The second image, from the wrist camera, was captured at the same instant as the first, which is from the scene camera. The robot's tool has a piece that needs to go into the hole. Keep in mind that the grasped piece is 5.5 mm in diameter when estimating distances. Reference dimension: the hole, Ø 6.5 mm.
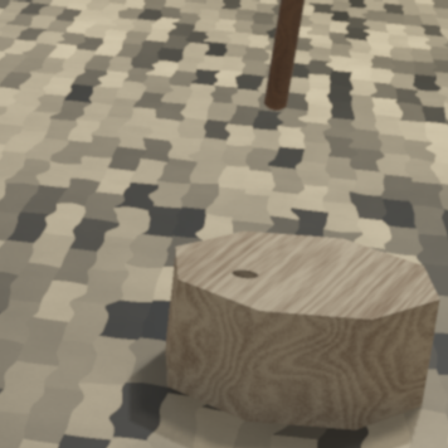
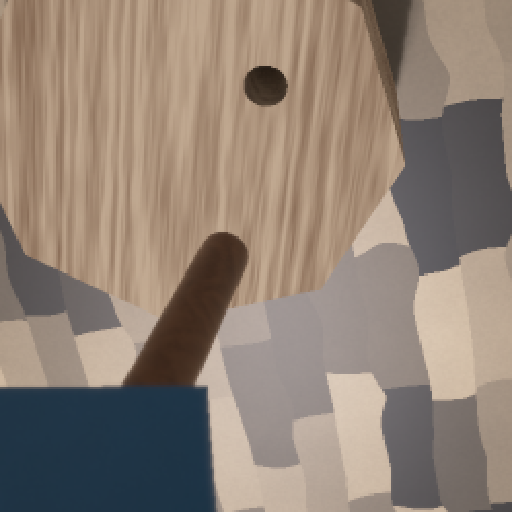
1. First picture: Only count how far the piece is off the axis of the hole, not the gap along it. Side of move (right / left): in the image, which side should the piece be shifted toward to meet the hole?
Left

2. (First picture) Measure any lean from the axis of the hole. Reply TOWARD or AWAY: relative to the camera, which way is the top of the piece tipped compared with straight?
TOWARD

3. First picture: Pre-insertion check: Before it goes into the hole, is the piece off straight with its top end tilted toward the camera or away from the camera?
Its top end is tilted 12° toward the camera.

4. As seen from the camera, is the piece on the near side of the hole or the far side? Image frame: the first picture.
far

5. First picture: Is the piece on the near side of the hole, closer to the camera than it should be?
No

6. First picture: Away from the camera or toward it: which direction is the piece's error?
Away from the camera.

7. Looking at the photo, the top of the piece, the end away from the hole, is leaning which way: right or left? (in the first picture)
right
